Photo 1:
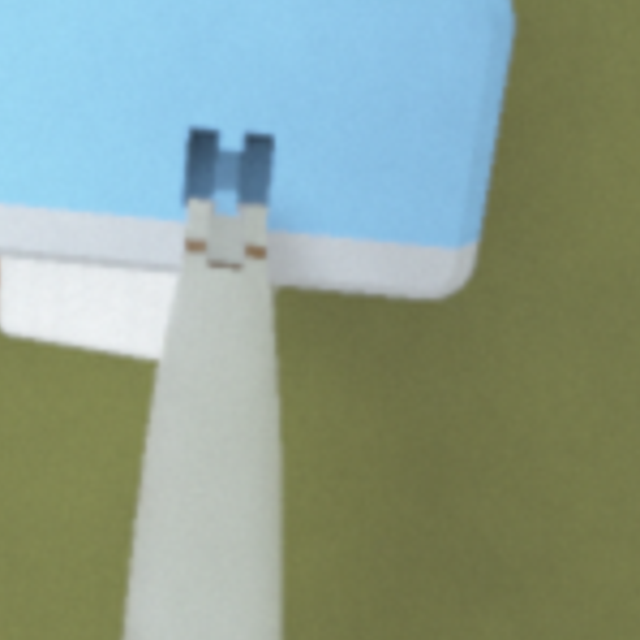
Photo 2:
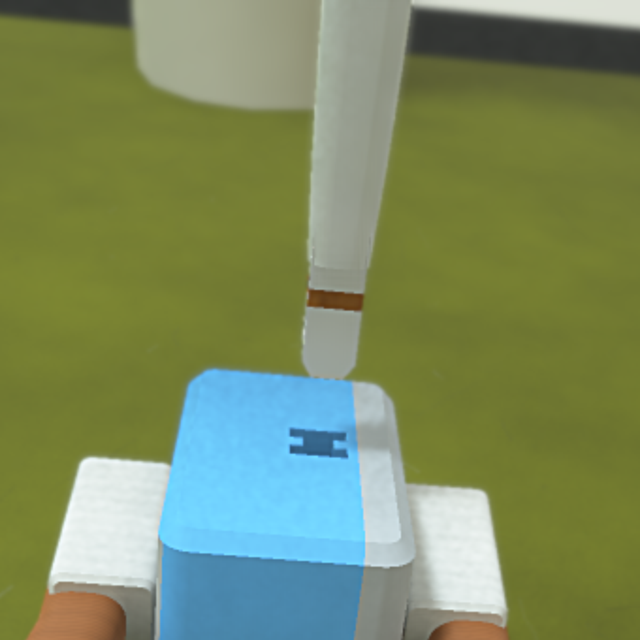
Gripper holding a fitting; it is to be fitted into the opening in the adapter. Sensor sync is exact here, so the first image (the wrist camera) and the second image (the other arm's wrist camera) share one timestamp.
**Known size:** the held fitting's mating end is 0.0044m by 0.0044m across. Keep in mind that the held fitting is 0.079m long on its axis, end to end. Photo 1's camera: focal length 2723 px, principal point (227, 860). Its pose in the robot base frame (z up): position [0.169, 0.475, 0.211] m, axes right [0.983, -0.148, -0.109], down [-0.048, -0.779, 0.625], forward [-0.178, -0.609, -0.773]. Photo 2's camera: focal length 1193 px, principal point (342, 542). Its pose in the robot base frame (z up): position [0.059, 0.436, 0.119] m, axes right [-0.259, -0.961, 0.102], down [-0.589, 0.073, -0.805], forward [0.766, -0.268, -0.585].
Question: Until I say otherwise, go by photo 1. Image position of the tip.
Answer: (225, 225)
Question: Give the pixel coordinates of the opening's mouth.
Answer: (228, 172)
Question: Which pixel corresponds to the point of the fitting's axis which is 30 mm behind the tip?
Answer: (208, 520)
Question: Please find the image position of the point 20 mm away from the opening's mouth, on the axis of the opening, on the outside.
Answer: (218, 345)
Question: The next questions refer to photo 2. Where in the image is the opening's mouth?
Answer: (318, 442)
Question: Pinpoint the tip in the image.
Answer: (326, 372)
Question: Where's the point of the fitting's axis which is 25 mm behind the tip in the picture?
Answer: (360, 53)
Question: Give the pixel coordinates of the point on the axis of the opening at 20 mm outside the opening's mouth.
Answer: (343, 211)
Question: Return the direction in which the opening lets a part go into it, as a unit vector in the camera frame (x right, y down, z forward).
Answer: [-0.11, 0.85, 0.51]
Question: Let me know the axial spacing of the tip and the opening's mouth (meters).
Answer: 0.0066 m
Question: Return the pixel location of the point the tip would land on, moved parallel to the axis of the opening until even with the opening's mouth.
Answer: (318, 442)
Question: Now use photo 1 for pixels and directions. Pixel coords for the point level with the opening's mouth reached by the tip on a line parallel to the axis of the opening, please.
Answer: (228, 172)
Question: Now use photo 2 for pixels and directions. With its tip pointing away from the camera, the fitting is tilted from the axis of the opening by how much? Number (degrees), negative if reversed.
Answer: 0
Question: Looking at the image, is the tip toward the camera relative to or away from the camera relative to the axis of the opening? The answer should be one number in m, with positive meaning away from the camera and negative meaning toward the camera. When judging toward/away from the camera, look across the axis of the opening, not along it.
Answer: 0.0000
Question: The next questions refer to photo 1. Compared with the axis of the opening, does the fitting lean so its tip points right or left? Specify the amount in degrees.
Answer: 0°
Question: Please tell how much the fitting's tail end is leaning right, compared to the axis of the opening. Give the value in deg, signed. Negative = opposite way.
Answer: 0
